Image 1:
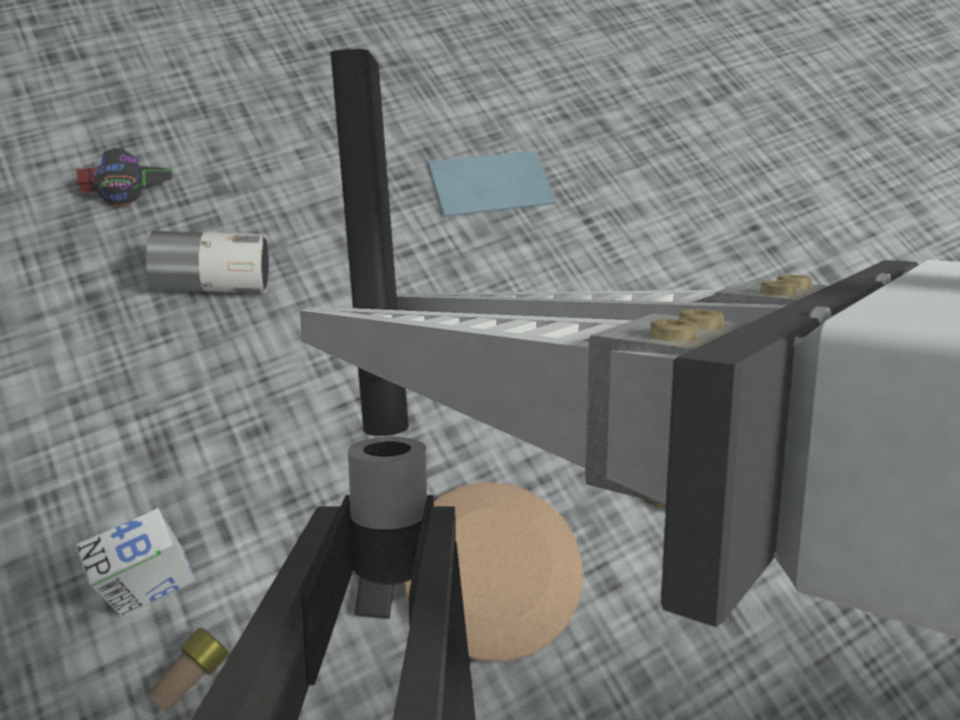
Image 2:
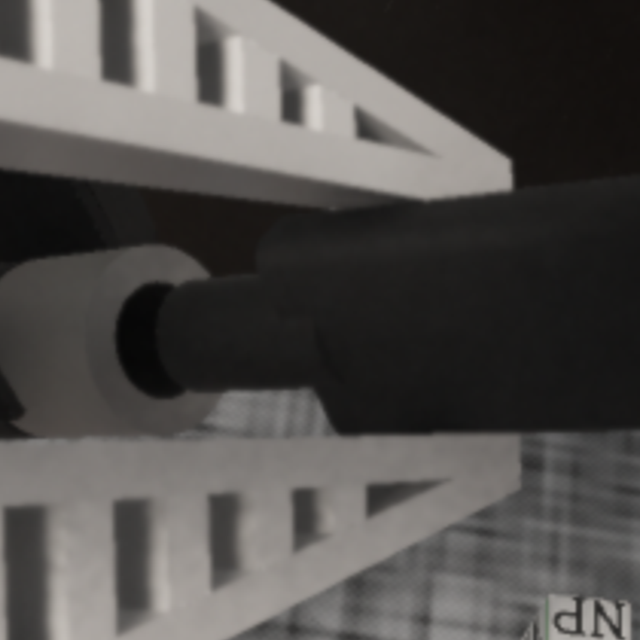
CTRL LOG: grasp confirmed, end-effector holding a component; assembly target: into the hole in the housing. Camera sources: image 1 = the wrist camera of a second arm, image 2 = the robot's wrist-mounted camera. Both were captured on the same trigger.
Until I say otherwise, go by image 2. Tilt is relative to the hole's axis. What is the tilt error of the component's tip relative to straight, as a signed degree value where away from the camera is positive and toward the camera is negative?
-4°
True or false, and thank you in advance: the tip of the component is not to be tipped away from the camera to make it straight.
False
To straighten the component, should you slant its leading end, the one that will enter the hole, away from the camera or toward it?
away
